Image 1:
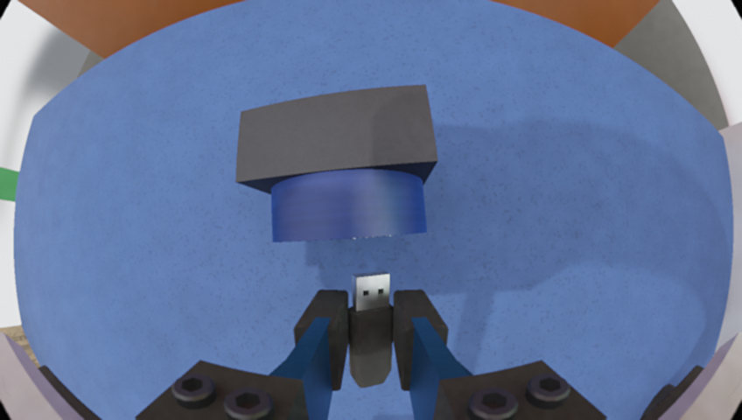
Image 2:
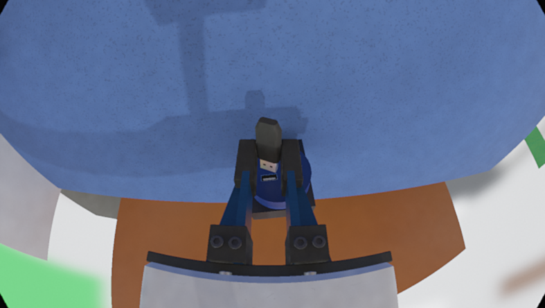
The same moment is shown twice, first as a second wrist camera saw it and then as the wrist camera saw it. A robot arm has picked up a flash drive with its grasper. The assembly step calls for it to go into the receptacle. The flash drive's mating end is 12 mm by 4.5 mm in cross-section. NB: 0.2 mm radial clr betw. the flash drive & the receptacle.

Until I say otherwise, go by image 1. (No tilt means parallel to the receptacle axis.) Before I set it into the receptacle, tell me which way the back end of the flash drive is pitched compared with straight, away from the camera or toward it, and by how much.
Away from the camera by 6°
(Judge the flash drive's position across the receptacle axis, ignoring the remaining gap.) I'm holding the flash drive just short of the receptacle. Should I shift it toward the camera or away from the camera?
I should shift it toward the camera.
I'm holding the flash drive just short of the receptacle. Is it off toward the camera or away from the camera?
It's off away from the camera.
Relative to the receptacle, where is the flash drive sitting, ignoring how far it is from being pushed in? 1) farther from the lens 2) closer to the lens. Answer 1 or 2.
1
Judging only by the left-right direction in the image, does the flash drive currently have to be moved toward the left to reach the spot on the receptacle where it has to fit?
No
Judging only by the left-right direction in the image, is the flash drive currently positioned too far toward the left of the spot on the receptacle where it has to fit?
Yes
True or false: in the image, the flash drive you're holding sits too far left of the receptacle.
True
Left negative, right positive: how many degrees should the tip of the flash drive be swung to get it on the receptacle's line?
-4°
